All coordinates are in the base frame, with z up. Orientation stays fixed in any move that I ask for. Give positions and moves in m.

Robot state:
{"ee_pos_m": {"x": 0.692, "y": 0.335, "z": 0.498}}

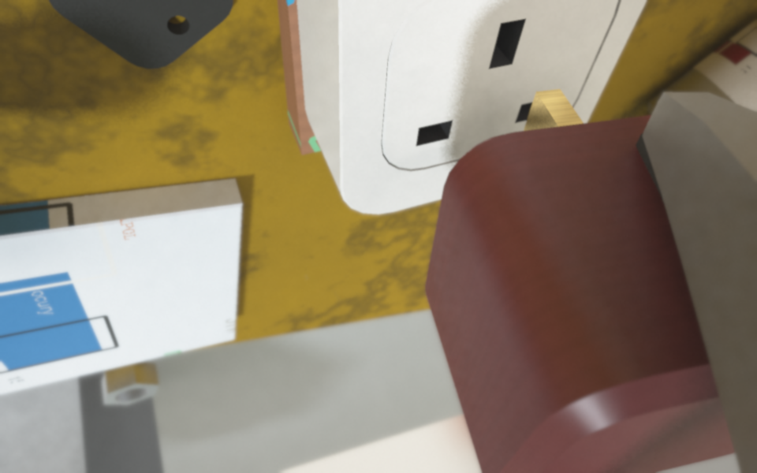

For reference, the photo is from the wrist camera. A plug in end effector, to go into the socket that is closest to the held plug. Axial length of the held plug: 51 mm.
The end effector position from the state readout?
{"x": 0.692, "y": 0.335, "z": 0.498}
